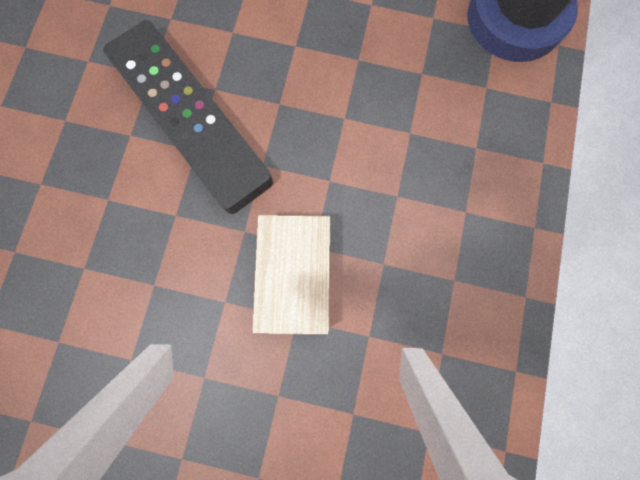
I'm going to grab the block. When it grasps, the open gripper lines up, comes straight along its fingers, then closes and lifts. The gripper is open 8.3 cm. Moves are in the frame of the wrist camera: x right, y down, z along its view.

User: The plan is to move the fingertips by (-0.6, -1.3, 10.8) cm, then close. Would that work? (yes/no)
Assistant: no

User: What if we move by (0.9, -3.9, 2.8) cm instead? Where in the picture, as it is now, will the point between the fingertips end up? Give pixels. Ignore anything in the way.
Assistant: (312, 253)

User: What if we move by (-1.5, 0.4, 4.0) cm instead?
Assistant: (263, 340)
